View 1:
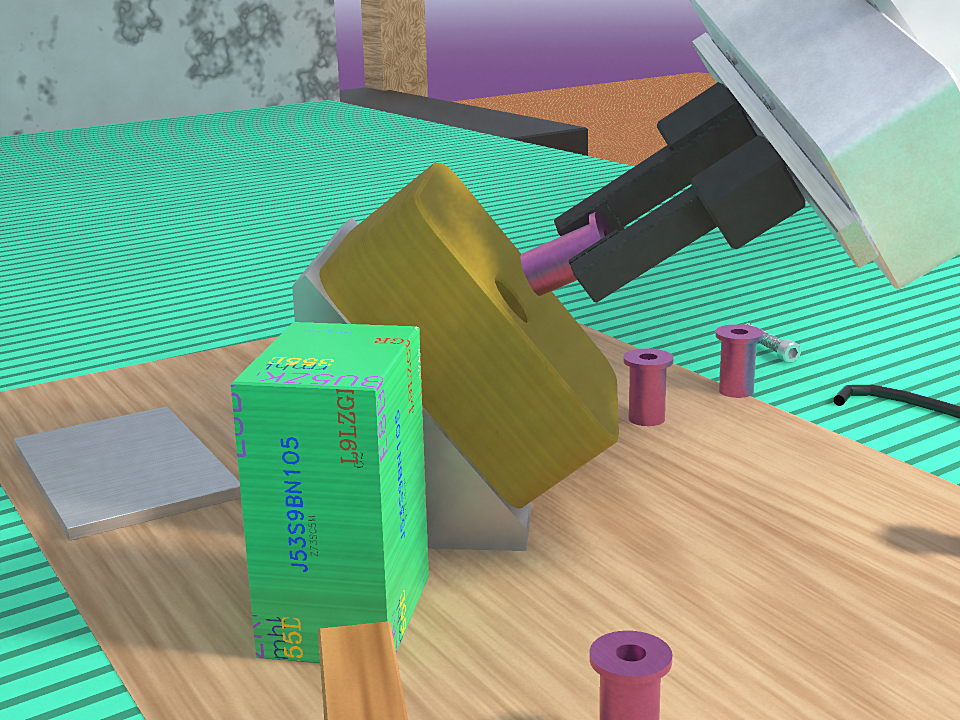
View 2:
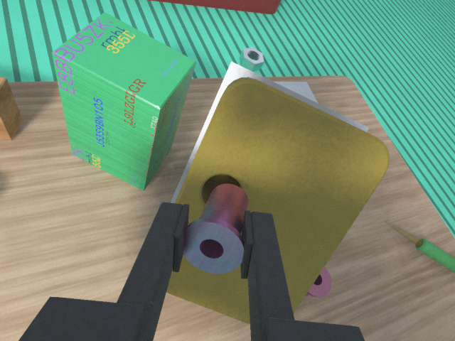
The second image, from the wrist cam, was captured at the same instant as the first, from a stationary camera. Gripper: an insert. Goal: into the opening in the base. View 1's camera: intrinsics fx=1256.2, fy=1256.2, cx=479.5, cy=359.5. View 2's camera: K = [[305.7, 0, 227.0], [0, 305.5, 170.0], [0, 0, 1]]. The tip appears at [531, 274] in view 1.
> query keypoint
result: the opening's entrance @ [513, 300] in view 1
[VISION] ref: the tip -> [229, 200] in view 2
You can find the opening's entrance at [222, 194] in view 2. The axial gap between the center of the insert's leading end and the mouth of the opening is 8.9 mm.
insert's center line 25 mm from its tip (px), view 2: [212, 247]

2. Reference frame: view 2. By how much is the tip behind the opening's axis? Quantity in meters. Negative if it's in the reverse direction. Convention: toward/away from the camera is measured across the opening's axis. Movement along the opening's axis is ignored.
-0.002

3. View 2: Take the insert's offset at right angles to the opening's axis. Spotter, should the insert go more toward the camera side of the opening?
No

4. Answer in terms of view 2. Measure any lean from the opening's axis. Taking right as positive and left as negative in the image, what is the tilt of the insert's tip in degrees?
9°

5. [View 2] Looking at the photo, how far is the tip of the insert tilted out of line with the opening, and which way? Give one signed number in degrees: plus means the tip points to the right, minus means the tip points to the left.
9°
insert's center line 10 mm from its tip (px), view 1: [560, 261]
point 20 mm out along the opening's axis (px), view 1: [565, 261]

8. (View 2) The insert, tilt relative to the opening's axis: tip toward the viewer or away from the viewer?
toward

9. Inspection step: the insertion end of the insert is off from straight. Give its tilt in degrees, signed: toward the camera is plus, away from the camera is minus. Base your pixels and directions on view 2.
10°
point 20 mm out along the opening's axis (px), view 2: [219, 218]
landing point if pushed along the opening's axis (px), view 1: [508, 291]
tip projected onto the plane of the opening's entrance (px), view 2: [229, 191]

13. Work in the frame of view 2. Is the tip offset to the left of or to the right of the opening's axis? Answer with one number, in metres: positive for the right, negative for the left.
0.003

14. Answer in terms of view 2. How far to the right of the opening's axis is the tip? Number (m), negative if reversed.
0.003

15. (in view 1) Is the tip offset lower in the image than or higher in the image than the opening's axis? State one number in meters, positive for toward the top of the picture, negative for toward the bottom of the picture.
0.003

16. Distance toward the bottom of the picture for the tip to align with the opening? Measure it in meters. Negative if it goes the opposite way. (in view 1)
0.003

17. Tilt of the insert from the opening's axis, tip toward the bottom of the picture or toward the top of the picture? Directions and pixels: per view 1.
up

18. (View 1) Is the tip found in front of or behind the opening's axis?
behind
